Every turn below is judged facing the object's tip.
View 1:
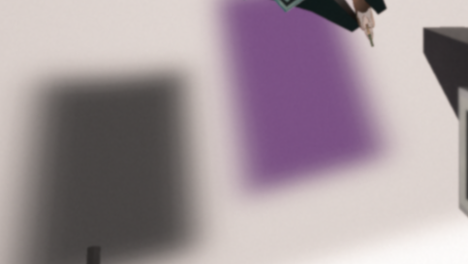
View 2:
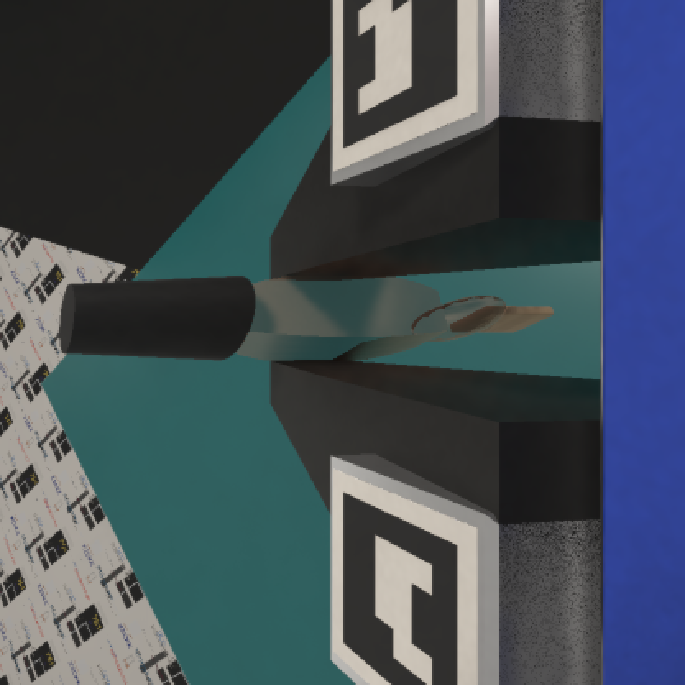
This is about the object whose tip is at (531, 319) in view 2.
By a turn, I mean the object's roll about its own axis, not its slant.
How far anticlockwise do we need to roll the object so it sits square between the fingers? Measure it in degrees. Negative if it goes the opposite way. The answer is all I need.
21.4
